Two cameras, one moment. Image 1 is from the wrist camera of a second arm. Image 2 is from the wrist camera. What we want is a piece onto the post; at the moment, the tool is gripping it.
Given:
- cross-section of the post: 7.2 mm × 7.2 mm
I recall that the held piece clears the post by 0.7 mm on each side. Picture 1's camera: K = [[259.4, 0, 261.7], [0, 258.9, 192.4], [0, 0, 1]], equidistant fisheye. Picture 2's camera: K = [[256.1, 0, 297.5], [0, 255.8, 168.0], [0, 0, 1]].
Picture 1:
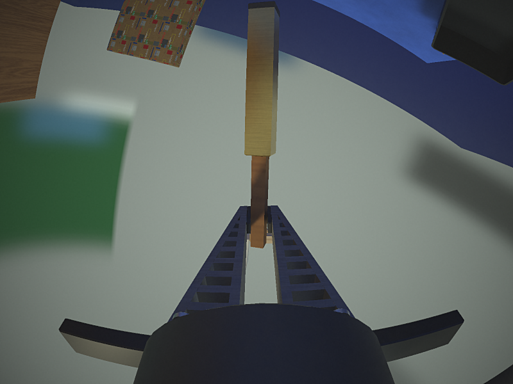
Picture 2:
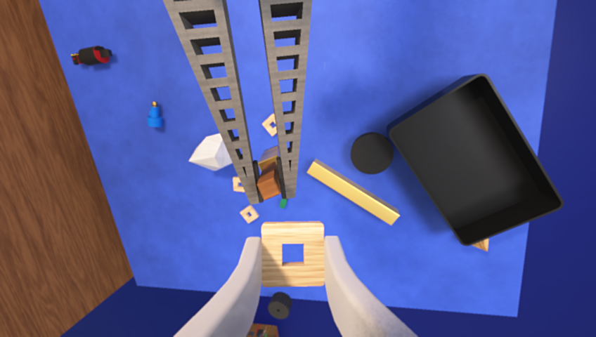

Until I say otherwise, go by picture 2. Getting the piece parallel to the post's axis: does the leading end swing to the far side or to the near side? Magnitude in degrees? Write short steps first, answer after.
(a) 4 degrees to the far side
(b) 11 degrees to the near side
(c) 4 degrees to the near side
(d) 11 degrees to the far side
If it were straight, the piece would be seen about 27° from end-on
It's seen about 16° from end-on
Its rear end leans 27 - 16 = 11° to the near side, so its leading end points to the far side
Answer: b
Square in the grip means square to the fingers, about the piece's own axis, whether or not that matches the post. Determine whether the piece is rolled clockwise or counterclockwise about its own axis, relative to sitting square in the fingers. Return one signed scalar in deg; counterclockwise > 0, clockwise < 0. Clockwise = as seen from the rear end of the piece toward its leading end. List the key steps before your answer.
Across its leading end, its midline runs from [263, 251] to [322, 250]
Square in the fingers, that would run from [263, 251] to [322, 250]
So it's rolled about 0°
Answer: 0
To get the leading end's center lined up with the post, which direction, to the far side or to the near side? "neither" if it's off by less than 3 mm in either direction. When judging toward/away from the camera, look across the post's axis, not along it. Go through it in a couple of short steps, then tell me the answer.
Picture 2: leading end at [292, 251], post at [268, 189]
Picture 1: leading end at [267, 231], post at [258, 245]
Let g be the gap along the axis, d the offset away from picture 2's camera, and s the offset to the right in picture 2
s ≈ 8.8 mm
In picture 2 it looks 23.2 mm out along the axis: 0.24 g + 0.95 d - 0.17 s = 23.2
In picture 1 it looks -9.0 mm out along the axis: 0.89 g - 0.45 d - 0.06 s = -9.0
Solving: g = 3.2 mm, d = 25.2 mm
Answer: Near side
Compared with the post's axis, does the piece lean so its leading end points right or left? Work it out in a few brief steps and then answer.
Leading end at [292, 251]
10 mm back along its center line: [293, 259]
If it were straight, that would be at [294, 264]
The difference has a component of 1.3 px left
At about 2.76 px/mm, that's 1.3 / 2.76 = 0.5 mm
Its rear end leans asin(0.5 / 10) = 3° that way, so its leading end points right
Answer: Right
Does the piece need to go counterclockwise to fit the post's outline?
Yes
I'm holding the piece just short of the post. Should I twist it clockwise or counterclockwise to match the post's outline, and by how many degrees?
Counterclockwise, 22 degrees.
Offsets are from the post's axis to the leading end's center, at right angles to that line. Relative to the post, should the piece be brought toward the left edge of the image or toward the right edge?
It should be brought toward the left edge.
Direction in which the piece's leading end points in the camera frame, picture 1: [0.05, -1.00, -0.05]
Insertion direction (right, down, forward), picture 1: [0.03, -0.97, -0.26]
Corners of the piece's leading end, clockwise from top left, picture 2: [263, 221], [322, 221], [322, 280], [263, 282]
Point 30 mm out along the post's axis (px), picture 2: [264, 215]
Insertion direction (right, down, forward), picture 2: [-0.08, -0.16, 0.98]
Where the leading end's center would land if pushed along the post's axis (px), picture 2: [292, 247]
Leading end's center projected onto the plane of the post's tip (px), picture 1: [267, 227]
